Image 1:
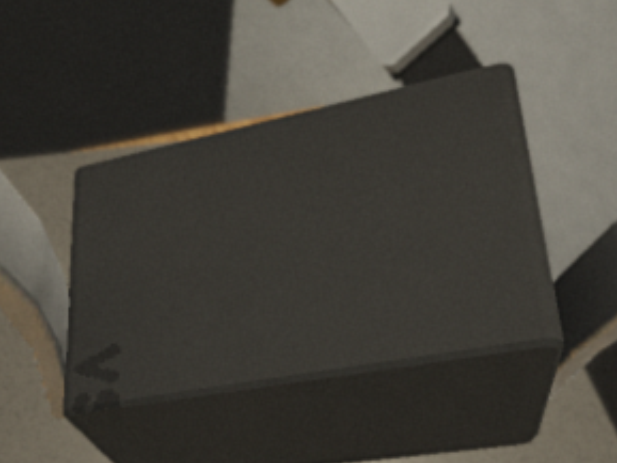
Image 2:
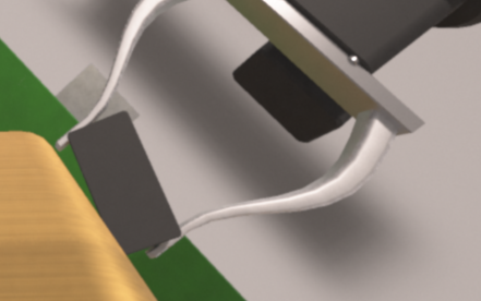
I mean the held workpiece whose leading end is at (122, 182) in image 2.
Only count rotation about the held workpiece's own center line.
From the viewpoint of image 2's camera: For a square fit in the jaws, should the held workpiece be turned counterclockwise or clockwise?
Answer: Counterclockwise

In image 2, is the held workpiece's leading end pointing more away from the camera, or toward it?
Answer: Toward

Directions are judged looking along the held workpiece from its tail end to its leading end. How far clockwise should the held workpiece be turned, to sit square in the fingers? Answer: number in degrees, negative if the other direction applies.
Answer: 18

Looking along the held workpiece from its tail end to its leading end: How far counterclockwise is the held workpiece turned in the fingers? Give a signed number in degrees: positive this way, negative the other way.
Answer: 18
